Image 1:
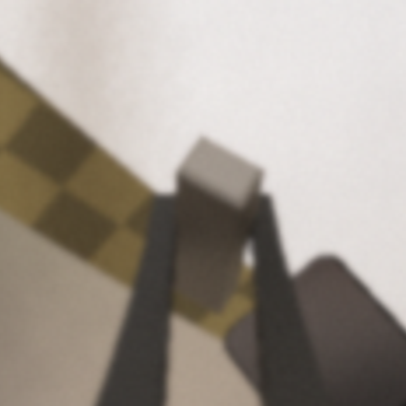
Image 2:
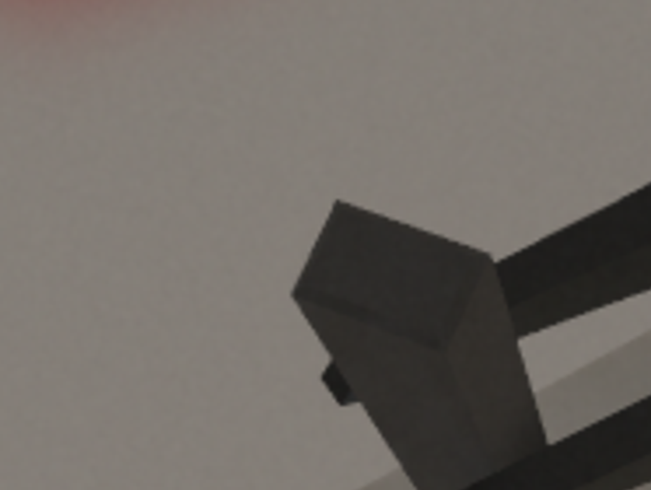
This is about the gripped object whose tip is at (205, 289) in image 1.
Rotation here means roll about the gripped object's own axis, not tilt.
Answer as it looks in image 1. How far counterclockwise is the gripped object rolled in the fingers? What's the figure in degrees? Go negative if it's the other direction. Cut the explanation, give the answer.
-31.0
